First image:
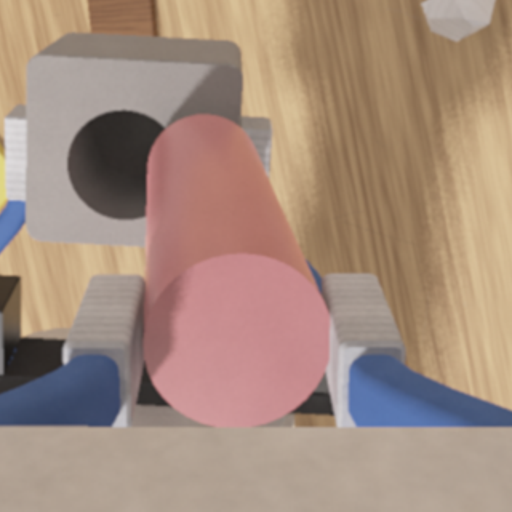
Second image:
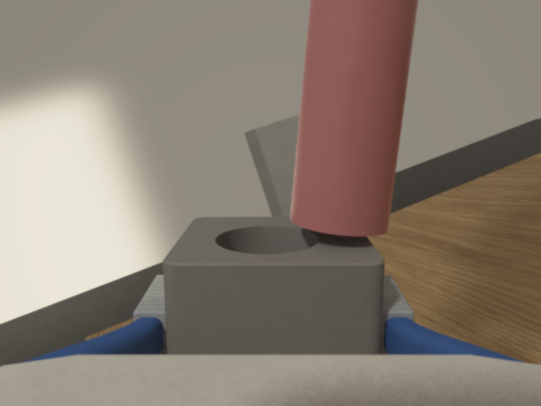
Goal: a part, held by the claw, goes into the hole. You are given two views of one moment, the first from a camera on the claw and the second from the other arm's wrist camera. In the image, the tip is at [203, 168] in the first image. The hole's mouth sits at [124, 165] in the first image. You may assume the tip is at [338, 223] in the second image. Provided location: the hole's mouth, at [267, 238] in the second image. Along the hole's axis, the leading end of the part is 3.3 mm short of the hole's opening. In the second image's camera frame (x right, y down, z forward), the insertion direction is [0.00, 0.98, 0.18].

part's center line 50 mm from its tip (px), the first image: [222, 261]
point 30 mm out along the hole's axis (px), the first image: [103, 213]
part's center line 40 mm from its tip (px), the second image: [358, 44]
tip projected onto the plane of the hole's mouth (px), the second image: [337, 237]
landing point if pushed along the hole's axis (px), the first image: [204, 164]
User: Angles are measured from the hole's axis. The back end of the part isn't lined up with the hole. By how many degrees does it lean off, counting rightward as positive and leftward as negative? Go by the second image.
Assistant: +5°
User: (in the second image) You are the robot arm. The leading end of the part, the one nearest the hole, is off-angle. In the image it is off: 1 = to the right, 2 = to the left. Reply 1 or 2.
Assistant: 2
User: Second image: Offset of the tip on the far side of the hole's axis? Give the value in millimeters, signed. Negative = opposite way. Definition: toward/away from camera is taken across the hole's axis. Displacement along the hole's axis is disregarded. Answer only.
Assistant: 2
